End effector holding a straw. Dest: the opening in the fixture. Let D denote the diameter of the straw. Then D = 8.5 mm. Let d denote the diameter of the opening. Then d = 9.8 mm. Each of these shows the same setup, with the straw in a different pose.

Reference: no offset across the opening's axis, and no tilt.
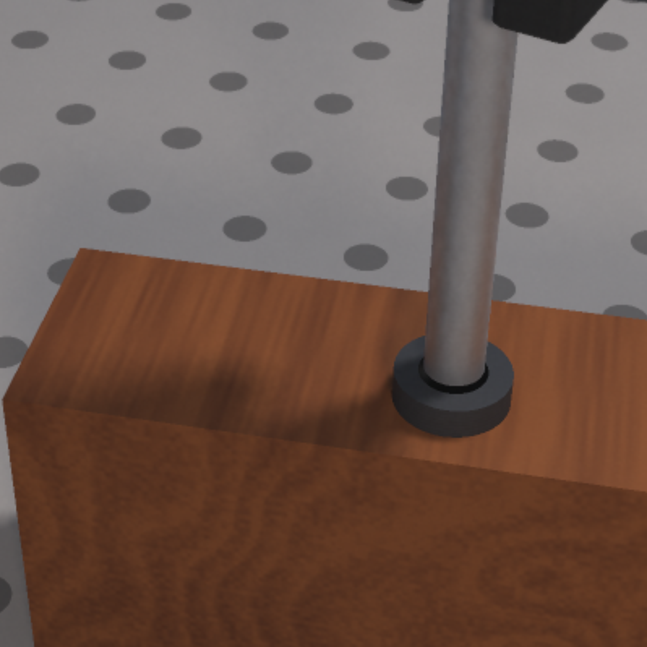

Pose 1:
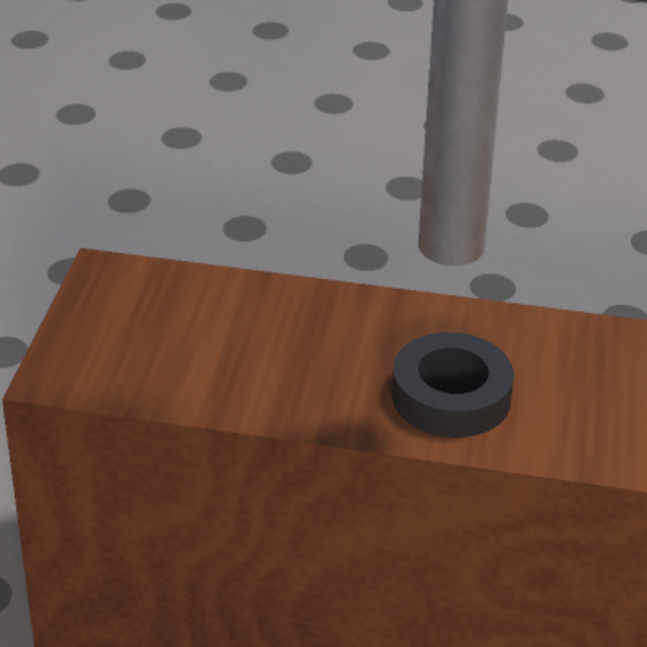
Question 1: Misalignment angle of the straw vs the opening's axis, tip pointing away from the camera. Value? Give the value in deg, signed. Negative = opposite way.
0
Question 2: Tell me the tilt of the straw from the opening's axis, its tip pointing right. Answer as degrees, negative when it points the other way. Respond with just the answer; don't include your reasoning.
0
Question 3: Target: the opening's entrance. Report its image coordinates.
(453, 370)
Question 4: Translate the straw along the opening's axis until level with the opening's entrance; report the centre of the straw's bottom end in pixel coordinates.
(439, 393)
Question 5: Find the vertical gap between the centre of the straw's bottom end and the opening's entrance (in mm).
25.0 mm

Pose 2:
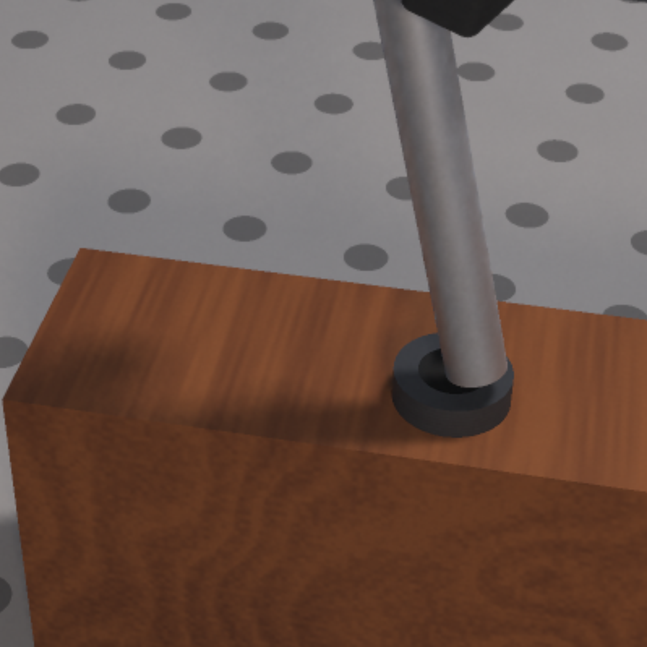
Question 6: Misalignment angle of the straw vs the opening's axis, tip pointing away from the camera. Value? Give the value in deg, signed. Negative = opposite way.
-5
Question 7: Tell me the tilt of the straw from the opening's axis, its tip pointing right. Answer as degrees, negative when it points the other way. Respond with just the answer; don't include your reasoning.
13
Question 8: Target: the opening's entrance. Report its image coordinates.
(453, 370)
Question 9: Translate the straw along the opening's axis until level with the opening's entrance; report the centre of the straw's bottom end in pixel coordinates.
(474, 387)
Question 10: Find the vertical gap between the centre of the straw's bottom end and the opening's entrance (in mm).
3.3 mm

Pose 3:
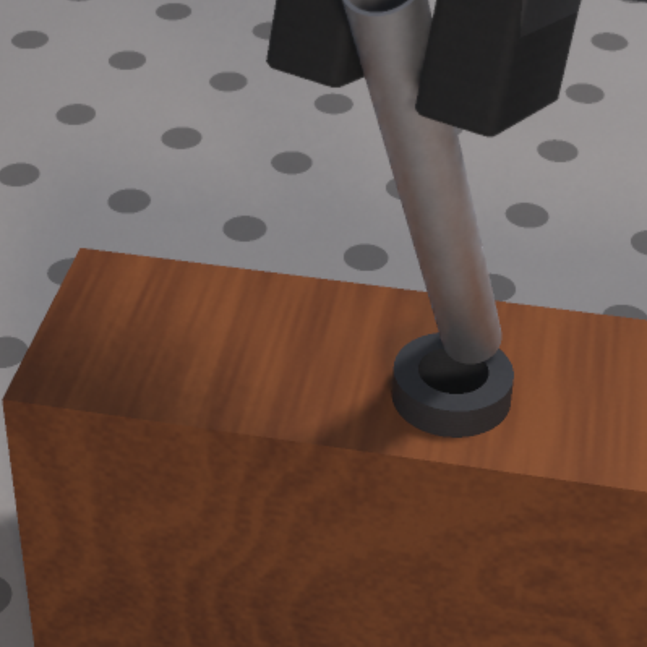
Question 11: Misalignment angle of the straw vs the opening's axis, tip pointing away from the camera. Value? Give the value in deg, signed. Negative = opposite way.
24
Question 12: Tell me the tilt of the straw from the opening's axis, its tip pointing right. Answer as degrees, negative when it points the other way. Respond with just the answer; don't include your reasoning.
9
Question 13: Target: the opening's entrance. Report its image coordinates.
(453, 370)
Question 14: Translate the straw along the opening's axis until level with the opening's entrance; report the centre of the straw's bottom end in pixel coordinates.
(470, 347)
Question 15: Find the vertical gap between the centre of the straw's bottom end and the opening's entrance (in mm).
2.0 mm

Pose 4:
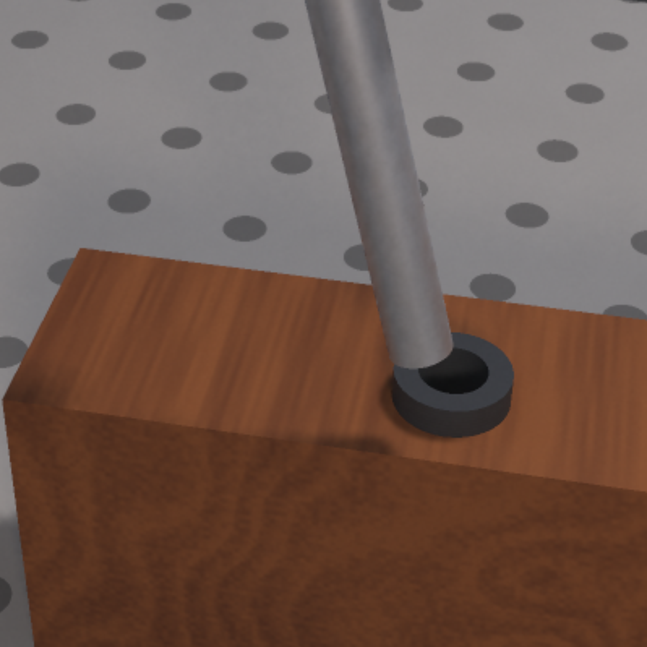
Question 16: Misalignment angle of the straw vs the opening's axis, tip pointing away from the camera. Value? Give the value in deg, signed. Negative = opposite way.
-5
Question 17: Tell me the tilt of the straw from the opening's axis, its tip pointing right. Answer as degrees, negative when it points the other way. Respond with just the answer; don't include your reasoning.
14
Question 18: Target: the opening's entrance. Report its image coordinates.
(453, 370)
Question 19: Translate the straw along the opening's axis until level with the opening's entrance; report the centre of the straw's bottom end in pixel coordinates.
(416, 418)
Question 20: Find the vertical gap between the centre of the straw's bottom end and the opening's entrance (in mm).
12.0 mm

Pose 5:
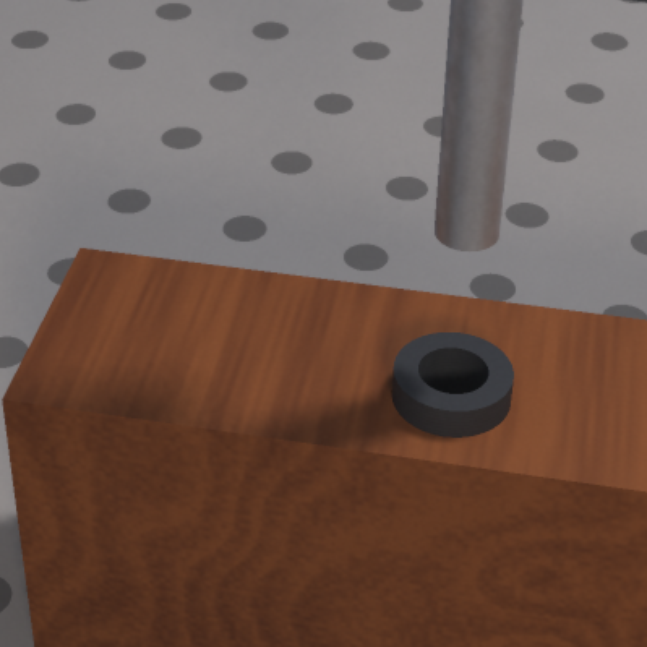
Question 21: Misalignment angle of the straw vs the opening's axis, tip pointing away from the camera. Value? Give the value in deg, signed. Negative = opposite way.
0
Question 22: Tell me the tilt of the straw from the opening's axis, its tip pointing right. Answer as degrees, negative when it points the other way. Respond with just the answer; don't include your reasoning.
0
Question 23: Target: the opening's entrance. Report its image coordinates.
(453, 370)
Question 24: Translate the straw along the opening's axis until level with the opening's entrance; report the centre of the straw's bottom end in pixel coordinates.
(454, 371)
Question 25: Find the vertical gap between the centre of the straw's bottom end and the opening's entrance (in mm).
23.8 mm

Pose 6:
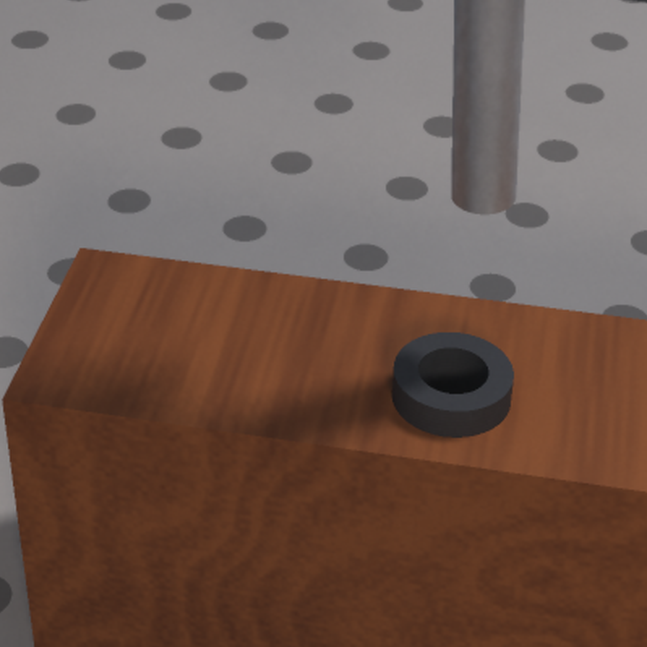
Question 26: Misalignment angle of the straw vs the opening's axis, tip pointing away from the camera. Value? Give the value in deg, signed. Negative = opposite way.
1
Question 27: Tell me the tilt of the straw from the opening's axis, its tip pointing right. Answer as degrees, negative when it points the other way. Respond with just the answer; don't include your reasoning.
3
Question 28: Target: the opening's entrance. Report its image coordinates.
(453, 370)
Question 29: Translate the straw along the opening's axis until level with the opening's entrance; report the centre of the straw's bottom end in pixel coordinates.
(469, 352)
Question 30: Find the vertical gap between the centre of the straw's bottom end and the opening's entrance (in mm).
26.9 mm

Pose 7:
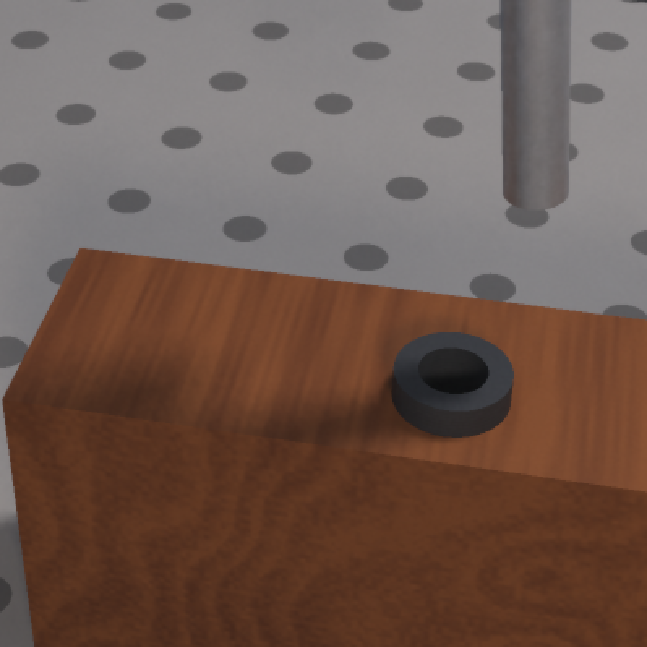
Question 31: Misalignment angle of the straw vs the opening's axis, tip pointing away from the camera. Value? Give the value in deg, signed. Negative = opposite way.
-2
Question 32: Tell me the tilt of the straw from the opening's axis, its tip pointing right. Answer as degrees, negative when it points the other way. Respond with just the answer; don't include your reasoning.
5
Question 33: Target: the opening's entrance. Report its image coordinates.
(453, 370)
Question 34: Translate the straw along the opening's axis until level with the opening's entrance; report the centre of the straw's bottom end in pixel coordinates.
(516, 361)
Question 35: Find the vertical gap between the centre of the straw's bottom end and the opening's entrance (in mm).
28.7 mm
